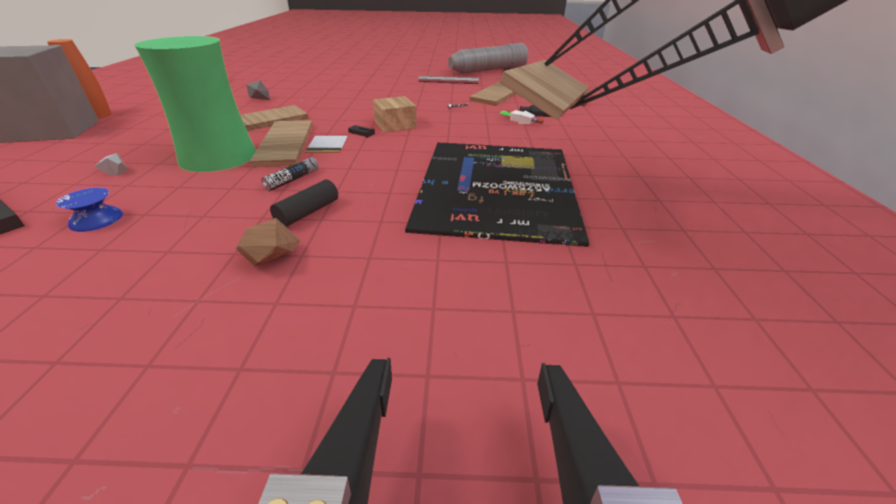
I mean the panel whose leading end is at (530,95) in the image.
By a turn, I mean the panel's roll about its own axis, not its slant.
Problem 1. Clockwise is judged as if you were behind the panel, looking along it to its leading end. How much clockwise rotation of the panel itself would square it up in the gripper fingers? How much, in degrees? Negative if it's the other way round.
-26.1
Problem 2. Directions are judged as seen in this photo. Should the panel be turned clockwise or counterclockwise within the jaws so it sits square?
Clockwise
